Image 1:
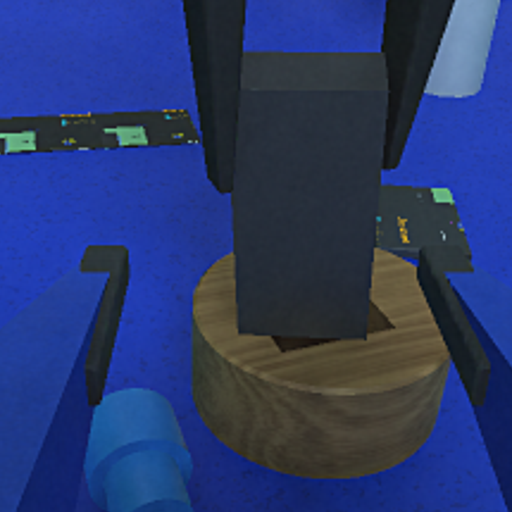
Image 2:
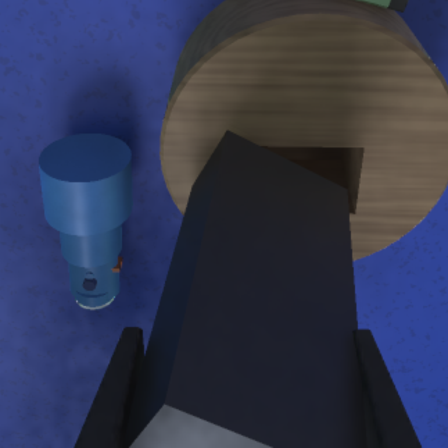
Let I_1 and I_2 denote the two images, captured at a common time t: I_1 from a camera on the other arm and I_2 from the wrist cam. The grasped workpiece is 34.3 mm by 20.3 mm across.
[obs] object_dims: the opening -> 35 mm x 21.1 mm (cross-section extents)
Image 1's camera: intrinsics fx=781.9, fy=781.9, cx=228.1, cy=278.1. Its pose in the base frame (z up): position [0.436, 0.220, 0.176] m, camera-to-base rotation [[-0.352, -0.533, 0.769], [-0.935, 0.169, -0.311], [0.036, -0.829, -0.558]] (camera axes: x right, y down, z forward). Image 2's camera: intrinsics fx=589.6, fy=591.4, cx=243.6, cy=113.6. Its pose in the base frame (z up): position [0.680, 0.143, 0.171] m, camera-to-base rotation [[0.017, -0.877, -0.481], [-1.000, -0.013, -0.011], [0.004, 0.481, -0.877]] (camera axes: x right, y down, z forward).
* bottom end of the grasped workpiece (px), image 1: (302, 312)
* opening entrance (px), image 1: (323, 317)
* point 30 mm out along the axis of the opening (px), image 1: (334, 226)
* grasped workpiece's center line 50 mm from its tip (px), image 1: (306, 154)
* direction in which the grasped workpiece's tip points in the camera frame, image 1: [0.04, 0.78, 0.62]
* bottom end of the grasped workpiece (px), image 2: (268, 187)
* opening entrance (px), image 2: (293, 181)
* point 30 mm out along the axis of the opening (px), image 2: (303, 261)
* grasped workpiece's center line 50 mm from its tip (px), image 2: (251, 357)
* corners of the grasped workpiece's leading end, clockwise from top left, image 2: (227, 129), (347, 189), (305, 239), (192, 185)
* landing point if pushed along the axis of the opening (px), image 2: (268, 180)
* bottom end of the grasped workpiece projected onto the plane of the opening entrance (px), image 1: (301, 321)

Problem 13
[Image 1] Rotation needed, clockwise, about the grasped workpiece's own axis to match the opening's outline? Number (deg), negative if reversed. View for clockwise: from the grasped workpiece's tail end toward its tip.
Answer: -27

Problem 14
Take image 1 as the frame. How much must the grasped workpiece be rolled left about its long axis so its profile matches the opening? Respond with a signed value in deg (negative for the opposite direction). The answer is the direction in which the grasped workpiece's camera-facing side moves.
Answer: -27

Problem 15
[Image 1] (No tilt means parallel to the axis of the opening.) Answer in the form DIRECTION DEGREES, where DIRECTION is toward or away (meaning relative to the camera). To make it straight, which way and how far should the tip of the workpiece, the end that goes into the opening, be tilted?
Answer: toward 5

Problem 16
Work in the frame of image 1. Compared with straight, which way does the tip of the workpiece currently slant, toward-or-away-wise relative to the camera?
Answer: Away from the camera

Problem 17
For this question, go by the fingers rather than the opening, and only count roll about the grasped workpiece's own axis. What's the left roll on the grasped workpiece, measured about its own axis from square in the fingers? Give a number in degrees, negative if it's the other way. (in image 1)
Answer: 27

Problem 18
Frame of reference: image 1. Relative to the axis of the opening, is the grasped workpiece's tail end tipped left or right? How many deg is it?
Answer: left, 4°

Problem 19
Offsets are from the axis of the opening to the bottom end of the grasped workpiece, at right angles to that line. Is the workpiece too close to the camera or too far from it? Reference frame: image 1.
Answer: Too close
